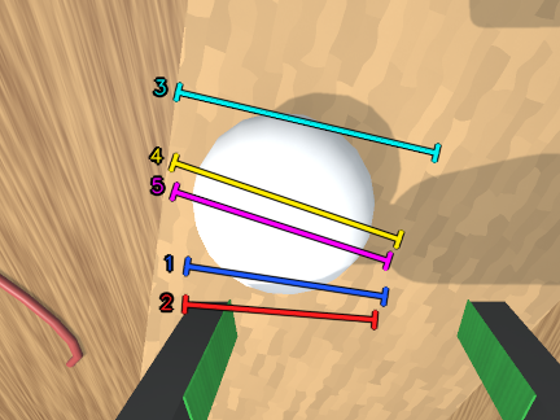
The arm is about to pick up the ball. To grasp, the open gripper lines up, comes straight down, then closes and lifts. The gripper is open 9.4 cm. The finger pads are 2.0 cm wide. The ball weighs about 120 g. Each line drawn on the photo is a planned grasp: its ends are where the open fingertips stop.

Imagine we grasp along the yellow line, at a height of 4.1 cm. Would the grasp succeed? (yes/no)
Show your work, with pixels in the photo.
Open fingertips: [173, 162] and [398, 239]
Way in: clear.
The fingers overlap it by 3.2 cm from their tips.
Width at the pads: 7.0 cm
Once gripped, the pads press on it about 10° from head-on.
Weight: about 120 g
Center of mass: [287, 207], 0.4 cm horizontally from the middle of where it's gripped
The pads can hold that.
Answer: yes
